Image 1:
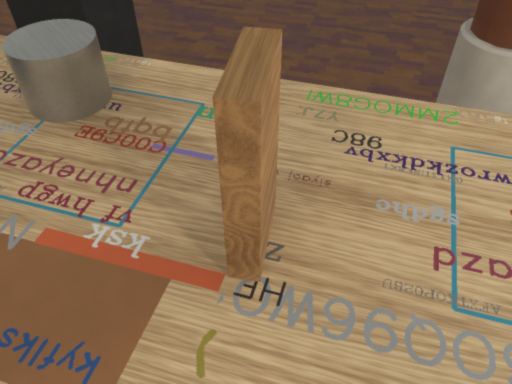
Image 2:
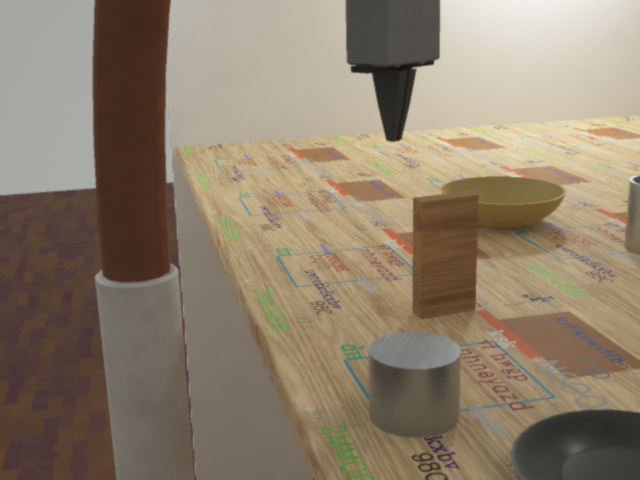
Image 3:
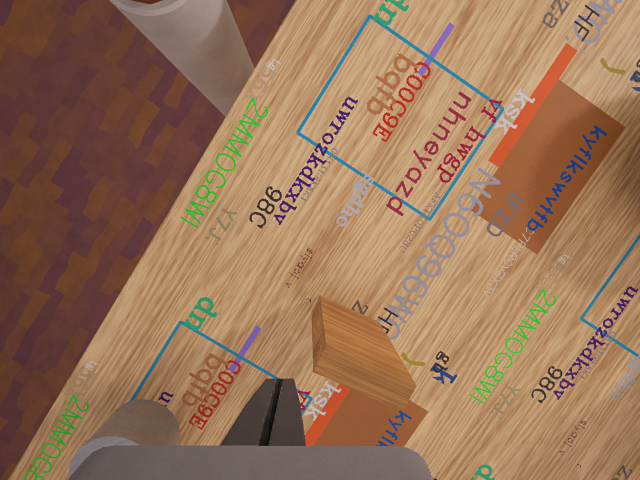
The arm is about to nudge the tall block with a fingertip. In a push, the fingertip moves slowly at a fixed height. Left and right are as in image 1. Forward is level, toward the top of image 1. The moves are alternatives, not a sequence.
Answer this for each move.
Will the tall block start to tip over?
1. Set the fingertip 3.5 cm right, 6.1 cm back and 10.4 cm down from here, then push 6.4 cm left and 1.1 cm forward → Yes.
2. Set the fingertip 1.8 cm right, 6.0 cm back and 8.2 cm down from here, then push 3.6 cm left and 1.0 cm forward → Yes.
